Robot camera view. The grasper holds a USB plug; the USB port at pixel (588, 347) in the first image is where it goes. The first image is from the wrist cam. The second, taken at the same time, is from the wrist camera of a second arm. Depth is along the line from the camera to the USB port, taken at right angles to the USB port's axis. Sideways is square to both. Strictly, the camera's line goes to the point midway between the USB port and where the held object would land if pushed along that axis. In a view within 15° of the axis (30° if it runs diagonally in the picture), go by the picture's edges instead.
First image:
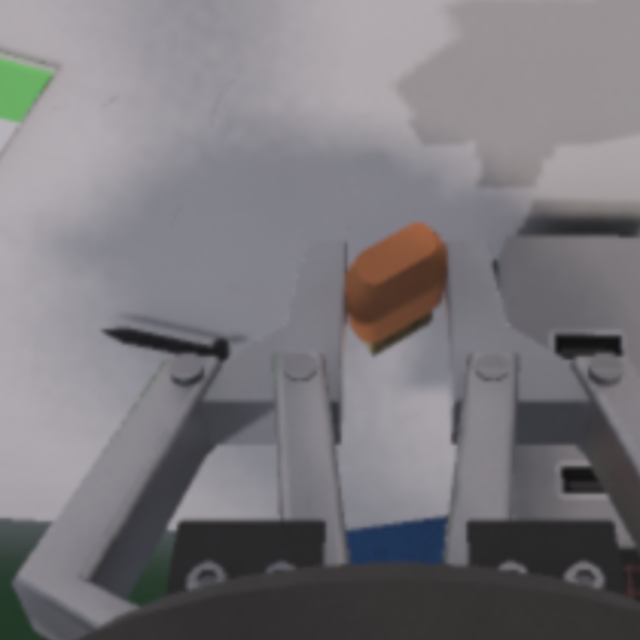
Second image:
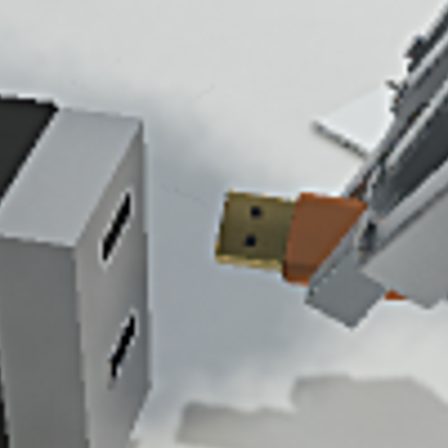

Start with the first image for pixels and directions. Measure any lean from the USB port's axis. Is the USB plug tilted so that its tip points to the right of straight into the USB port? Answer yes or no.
yes

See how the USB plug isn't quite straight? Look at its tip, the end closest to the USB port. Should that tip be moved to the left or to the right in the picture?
Left

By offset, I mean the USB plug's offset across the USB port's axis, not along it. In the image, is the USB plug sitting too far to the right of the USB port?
No

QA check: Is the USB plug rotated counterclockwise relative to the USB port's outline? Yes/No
Yes

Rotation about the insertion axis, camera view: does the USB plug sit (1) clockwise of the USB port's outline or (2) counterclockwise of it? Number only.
2

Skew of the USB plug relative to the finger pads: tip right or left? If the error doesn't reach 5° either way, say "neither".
neither

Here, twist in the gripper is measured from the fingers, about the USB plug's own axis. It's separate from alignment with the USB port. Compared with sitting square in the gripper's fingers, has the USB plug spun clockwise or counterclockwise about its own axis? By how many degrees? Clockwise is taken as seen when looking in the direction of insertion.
31° counterclockwise

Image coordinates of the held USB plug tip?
(396, 329)

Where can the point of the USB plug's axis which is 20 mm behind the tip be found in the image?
(396, 292)

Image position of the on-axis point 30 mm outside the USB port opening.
(629, 294)

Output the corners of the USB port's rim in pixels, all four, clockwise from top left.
(554, 334), (621, 334), (623, 360), (555, 359)

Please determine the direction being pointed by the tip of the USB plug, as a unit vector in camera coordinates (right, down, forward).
[0.00, 0.33, 0.94]

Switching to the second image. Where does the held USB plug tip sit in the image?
(221, 226)

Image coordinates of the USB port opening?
(122, 348)

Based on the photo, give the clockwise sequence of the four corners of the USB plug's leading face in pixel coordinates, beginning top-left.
(227, 189), (230, 199), (216, 263), (213, 254)

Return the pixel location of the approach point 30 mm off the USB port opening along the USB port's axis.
(311, 382)

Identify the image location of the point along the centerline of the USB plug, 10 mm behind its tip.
(279, 235)

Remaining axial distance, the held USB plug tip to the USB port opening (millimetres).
7 mm

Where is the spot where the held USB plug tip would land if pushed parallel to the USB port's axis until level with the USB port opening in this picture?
(183, 220)

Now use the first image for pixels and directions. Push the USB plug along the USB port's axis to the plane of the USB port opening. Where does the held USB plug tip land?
(394, 339)

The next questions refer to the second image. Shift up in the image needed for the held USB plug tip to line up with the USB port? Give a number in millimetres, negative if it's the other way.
-22

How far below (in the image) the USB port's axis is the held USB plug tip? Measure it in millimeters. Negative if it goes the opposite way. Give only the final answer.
-22
